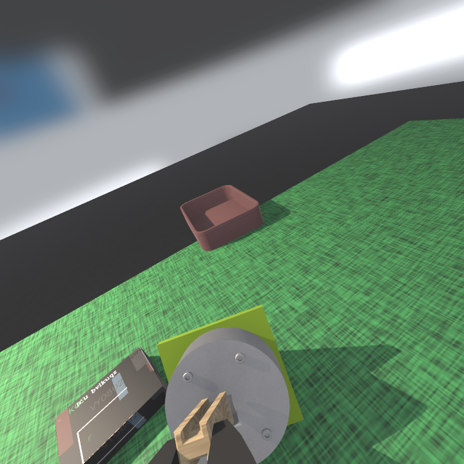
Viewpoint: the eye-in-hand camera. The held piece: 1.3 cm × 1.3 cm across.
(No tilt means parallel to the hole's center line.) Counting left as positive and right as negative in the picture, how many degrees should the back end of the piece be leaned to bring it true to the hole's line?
-8°
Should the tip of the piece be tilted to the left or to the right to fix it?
The tip should be tilted to the left.
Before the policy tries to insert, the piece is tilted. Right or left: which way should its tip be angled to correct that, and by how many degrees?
Left, 8 degrees
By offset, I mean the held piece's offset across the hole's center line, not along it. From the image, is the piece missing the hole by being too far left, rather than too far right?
Yes
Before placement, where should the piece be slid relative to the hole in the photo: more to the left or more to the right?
It should be slid more to the right.
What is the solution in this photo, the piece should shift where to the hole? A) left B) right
B
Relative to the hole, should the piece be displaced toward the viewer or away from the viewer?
Away from the viewer
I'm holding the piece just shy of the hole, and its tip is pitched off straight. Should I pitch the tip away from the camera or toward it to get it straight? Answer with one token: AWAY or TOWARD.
TOWARD
